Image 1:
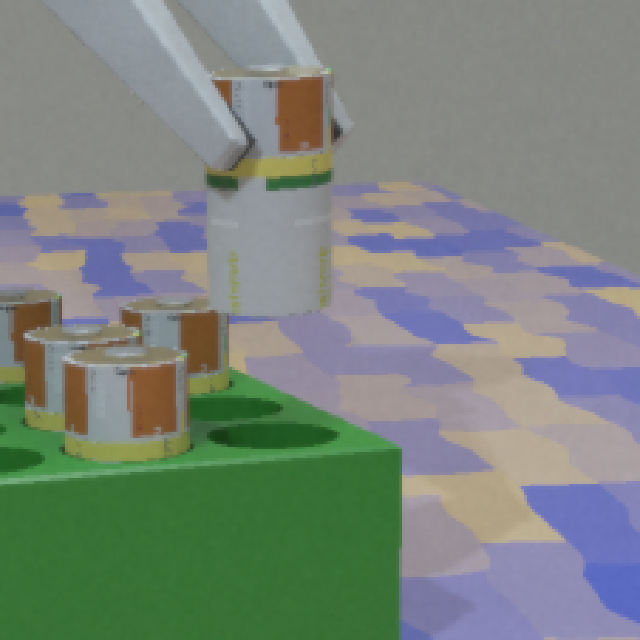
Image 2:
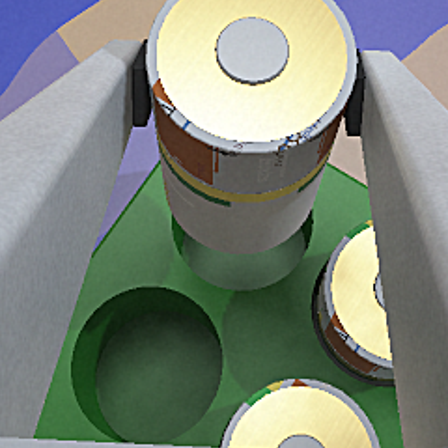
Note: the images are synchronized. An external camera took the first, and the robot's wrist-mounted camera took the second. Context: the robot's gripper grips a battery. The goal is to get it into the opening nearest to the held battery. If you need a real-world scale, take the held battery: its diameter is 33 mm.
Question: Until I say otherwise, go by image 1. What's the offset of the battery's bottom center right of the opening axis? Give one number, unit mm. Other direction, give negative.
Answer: -0.5

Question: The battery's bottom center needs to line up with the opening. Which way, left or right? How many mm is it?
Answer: 0.5 mm right

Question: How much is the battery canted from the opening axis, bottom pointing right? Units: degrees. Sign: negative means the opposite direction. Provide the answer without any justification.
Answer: 0.3

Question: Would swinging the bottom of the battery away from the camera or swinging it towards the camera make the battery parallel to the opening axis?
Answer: Towards

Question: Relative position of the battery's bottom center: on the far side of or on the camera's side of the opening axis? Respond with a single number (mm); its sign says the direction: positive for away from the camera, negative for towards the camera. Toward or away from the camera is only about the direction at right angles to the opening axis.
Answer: 0.3

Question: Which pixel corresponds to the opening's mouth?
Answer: (272, 435)

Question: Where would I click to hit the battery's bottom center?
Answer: (270, 305)

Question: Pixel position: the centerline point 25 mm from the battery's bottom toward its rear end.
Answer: (269, 211)

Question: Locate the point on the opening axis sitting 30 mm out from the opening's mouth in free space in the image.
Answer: (272, 324)

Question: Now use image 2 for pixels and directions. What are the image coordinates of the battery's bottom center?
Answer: (240, 179)

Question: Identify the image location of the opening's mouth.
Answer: (242, 218)

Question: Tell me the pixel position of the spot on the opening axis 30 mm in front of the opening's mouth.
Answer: (240, 183)

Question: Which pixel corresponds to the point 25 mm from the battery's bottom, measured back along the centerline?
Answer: (244, 137)

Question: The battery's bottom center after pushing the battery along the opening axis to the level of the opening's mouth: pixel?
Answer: (242, 221)

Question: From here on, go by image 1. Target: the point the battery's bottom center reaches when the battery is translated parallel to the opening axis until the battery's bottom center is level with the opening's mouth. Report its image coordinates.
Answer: (270, 435)

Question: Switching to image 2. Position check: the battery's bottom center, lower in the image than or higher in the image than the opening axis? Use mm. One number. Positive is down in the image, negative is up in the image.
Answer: 0.6
